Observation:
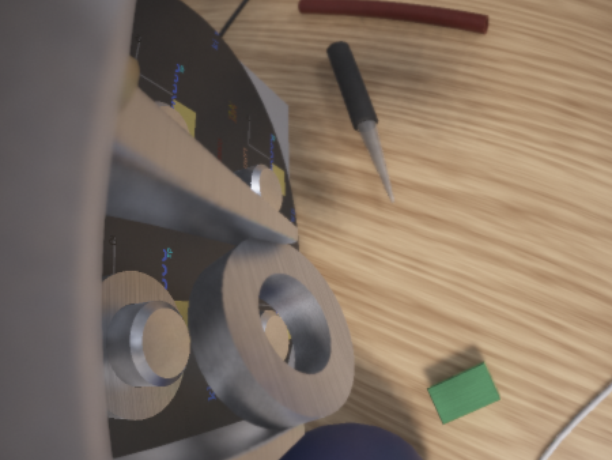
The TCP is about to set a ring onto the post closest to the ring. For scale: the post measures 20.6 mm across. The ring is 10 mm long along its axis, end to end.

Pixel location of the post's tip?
[167, 343]
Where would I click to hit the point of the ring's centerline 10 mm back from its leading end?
[296, 323]
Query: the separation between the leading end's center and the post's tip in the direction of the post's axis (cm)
2.57
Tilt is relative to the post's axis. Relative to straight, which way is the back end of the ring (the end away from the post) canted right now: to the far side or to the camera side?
Camera side
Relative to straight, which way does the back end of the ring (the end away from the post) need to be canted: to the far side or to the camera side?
Far side
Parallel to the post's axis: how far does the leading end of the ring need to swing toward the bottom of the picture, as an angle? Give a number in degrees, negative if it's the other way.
-17
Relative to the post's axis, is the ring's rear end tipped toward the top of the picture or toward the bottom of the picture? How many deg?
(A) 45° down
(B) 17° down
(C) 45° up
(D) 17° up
D
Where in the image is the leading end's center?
[260, 341]
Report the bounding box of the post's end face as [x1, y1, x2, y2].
[142, 308, 189, 378]
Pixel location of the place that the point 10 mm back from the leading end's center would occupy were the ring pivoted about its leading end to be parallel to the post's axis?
[303, 338]
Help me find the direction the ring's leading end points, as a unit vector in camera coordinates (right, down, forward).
[-0.81, 0.37, 0.45]
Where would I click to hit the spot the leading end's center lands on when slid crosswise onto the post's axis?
[257, 336]
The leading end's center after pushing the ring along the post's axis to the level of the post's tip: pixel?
[171, 346]
